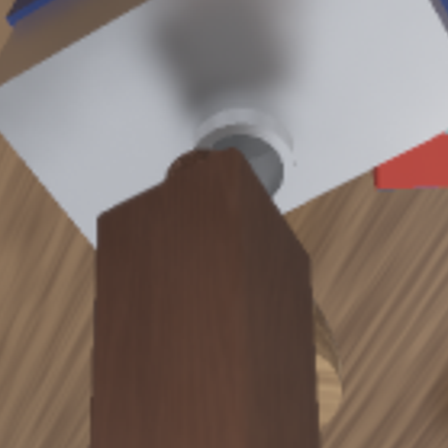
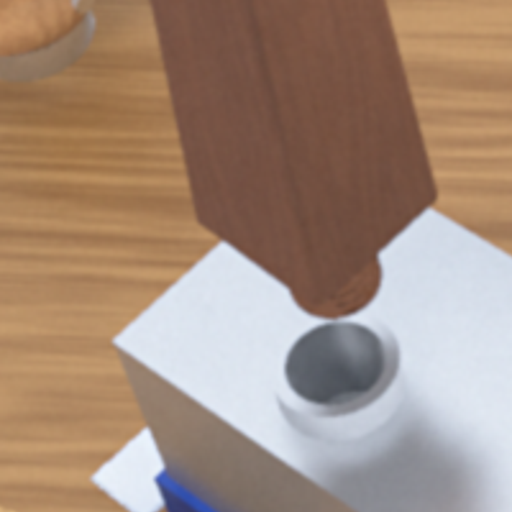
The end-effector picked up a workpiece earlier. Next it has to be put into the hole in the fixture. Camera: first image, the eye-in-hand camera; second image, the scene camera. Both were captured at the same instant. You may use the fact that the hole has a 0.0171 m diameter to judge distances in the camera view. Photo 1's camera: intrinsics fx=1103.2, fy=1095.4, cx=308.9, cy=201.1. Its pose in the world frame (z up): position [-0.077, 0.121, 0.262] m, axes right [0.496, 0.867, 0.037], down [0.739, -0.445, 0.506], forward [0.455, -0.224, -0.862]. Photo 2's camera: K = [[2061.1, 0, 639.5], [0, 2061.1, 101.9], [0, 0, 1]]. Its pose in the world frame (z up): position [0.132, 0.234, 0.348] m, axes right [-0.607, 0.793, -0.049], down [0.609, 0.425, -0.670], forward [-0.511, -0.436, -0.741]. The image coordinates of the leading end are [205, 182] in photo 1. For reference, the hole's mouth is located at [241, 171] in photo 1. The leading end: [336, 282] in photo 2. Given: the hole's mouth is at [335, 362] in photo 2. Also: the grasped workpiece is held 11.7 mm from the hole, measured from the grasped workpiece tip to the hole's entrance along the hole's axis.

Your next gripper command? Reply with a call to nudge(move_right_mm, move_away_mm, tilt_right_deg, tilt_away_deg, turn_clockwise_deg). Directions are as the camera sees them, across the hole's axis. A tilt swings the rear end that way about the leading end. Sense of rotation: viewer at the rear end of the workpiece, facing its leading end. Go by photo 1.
nudge(7.0, 3.6, -3, 1, 0)
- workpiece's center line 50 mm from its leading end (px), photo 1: [207, 342]
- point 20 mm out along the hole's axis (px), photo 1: [240, 223]
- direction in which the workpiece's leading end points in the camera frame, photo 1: [-0.09, -0.50, 0.86]
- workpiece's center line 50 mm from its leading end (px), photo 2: [289, 88]
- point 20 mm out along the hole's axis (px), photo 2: [315, 290]
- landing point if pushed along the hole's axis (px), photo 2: [347, 324]
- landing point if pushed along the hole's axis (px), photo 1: [207, 154]
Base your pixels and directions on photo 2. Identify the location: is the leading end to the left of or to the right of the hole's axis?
right
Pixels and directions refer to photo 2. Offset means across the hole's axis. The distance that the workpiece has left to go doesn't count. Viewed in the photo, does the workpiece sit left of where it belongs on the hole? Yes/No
No
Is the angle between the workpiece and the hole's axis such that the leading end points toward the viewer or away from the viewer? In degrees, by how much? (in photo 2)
away, 2.9°
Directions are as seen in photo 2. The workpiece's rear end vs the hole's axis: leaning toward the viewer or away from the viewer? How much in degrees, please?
toward, 2.9°
